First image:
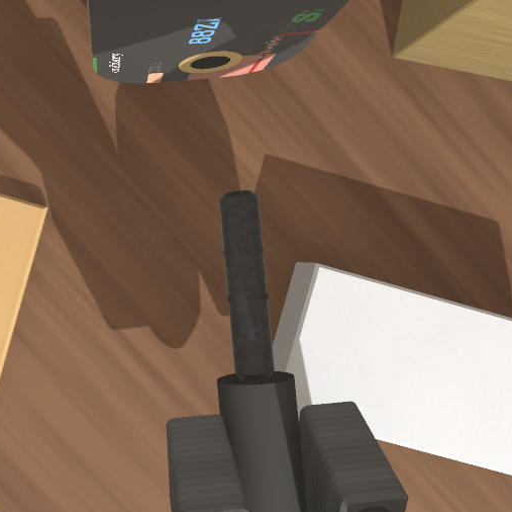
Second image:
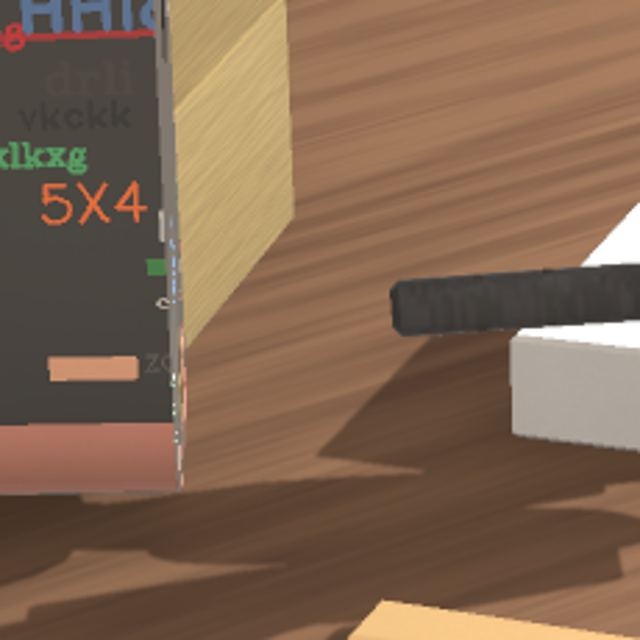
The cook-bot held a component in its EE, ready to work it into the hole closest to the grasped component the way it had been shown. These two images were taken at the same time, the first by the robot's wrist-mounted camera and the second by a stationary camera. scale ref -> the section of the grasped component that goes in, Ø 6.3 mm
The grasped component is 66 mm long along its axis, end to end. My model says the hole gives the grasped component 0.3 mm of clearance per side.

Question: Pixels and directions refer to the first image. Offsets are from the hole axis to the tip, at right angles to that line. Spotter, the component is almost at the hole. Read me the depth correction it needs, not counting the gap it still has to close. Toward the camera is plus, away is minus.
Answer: -6.3 mm

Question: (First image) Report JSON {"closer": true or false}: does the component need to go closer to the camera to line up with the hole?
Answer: {"closer": false}

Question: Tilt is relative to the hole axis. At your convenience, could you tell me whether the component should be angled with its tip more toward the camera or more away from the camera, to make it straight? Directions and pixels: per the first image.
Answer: Toward

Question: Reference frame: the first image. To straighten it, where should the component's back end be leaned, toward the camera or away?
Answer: It should be leaned away from the camera.

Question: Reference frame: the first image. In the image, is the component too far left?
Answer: No

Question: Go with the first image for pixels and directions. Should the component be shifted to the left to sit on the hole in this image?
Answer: Yes

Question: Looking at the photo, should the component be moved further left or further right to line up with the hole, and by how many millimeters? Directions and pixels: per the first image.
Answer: Further left, 2.7 mm
